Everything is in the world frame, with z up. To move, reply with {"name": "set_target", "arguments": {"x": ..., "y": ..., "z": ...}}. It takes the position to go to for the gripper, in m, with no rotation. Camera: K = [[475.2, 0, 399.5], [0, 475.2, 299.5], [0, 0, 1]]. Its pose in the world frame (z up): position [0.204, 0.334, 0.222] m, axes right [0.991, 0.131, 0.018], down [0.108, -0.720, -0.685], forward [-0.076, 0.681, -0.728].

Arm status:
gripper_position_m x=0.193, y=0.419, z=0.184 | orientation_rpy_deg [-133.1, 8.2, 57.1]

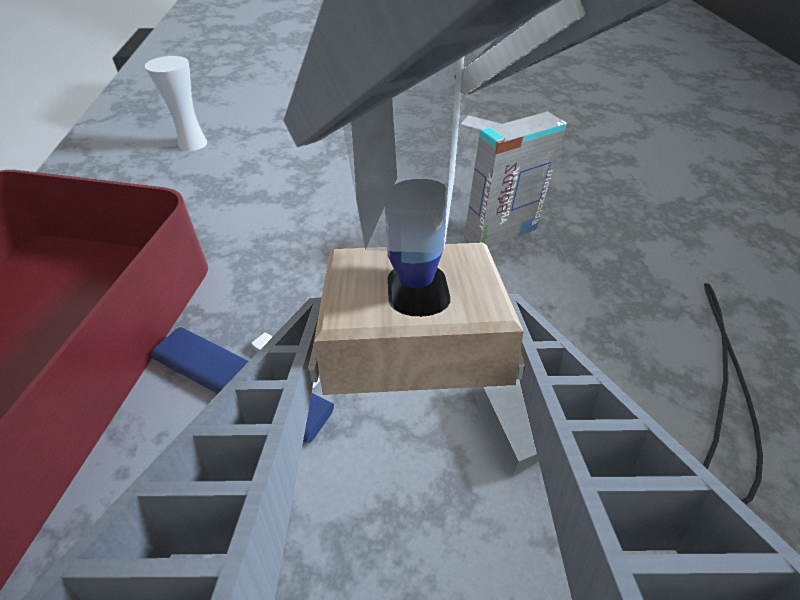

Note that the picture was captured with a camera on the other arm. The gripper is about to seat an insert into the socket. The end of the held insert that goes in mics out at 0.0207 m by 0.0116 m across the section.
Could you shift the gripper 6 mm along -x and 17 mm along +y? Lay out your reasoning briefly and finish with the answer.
Now at x=0.193, y=0.419, z=0.184
Move by x=-0.006, y=0.017, z=0.000
x: 0.193 - 0.006 = 0.187
y: 0.419 + 0.017 = 0.436
z: 0.184 + 0.000 = 0.184
Final answer: {"name": "set_target", "arguments": {"x": 0.187, "y": 0.436, "z": 0.184}}
